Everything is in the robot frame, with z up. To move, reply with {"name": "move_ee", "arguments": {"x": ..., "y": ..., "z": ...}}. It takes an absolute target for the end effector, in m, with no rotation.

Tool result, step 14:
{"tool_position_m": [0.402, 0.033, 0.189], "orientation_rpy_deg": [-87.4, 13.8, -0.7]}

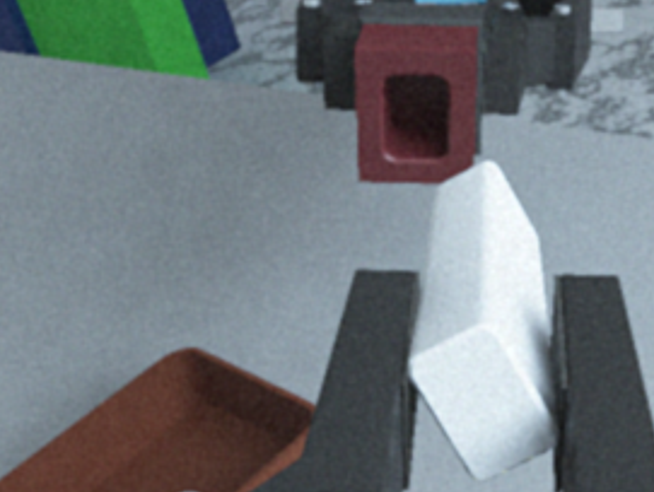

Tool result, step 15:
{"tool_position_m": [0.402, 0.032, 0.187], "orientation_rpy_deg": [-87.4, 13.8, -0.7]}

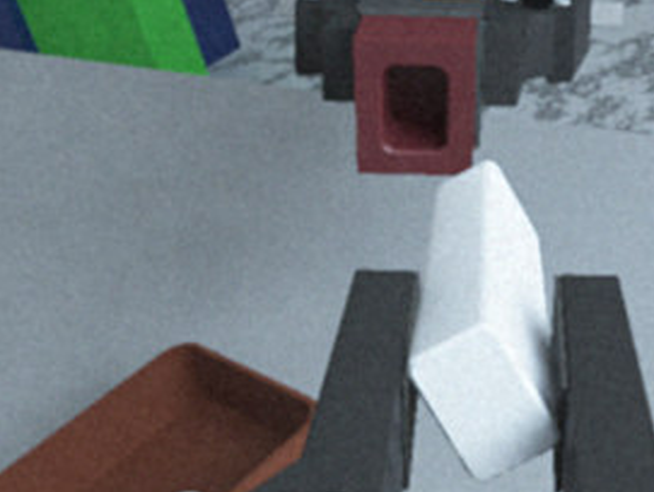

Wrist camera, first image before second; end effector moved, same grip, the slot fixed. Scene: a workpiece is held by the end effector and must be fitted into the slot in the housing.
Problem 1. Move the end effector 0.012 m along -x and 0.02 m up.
{"name": "move_ee", "arguments": {"x": 0.390, "y": 0.032, "z": 0.207}}

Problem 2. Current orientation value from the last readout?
[-87.4, 13.8, -0.7]

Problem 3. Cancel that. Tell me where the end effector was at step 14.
[0.402, 0.033, 0.189]
